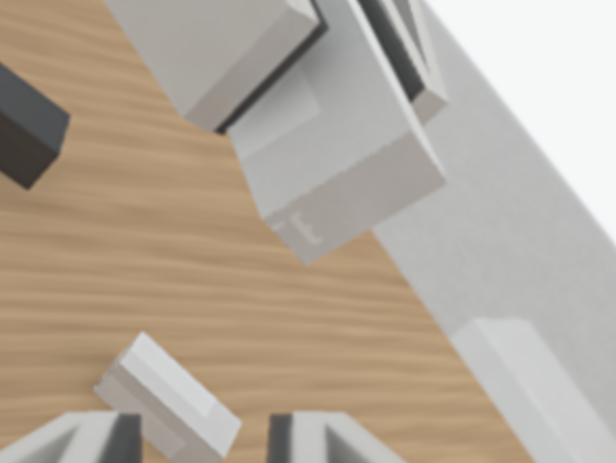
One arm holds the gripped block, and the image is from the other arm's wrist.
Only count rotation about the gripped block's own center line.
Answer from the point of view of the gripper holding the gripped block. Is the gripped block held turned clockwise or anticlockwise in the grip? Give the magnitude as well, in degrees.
18 degrees anticlockwise

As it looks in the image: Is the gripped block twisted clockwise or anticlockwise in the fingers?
clockwise

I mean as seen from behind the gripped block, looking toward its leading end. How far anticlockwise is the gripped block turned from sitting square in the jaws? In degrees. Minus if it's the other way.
18
